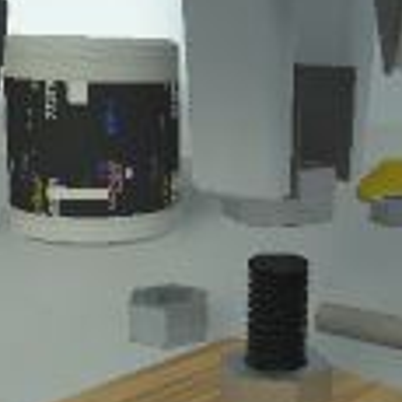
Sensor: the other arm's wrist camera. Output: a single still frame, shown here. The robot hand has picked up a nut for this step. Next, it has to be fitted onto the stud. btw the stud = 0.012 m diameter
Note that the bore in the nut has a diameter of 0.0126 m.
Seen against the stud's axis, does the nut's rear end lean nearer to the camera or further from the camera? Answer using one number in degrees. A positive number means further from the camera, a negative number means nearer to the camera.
2
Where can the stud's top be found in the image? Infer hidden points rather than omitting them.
[278, 260]
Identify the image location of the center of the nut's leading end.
[276, 216]
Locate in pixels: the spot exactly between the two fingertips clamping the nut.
[283, 184]
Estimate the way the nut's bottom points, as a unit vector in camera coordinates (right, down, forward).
[-0.03, 0.98, 0.20]
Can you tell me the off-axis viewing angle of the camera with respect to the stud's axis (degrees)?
75°
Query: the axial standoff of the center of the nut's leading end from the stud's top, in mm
6.8 mm
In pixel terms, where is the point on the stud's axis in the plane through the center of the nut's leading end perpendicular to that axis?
[280, 225]
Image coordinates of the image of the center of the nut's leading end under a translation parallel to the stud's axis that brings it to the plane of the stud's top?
[275, 250]
